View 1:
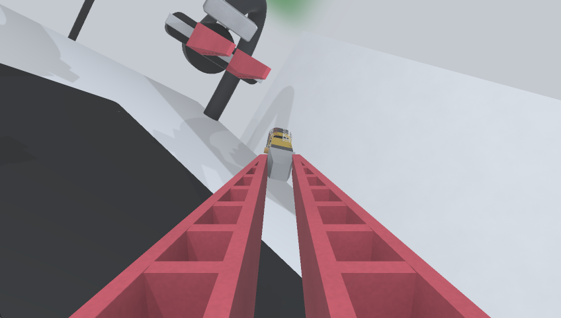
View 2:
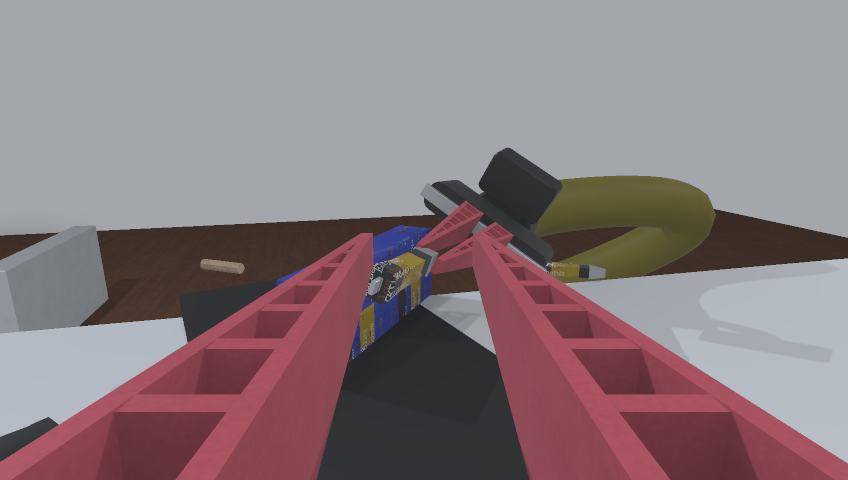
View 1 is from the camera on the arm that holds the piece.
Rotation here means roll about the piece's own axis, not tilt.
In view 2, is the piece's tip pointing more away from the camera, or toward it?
toward

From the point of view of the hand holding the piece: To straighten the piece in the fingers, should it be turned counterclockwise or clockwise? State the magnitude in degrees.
counterclockwise, 13°
